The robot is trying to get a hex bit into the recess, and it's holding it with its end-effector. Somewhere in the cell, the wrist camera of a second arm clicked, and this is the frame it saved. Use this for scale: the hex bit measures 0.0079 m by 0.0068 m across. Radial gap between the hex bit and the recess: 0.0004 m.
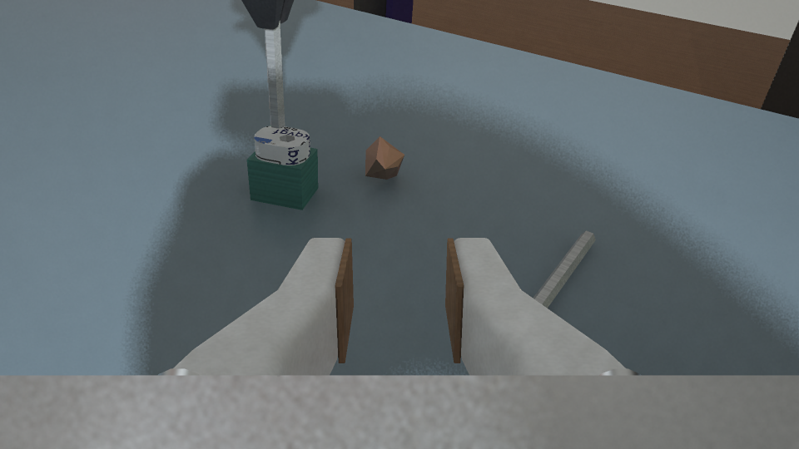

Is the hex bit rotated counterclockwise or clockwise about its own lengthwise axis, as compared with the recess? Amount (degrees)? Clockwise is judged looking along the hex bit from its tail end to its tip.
Unclear from this view: somewhere between 6° clockwise and 24° counterclockwise. I'd look again from closer, or from another side.
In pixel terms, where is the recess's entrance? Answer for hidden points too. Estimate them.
(287, 138)
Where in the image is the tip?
(277, 125)
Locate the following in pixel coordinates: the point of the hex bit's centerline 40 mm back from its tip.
(273, 48)
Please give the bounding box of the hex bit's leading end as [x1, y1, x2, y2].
[271, 123, 283, 128]
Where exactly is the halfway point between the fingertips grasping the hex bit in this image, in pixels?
(272, 24)
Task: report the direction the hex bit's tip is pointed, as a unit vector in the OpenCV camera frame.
[-0.06, 0.82, 0.56]
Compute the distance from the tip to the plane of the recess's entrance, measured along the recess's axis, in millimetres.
6.7 mm
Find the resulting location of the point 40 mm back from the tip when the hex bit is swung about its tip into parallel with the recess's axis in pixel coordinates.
(273, 48)
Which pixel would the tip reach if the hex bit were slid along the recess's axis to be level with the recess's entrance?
(278, 137)
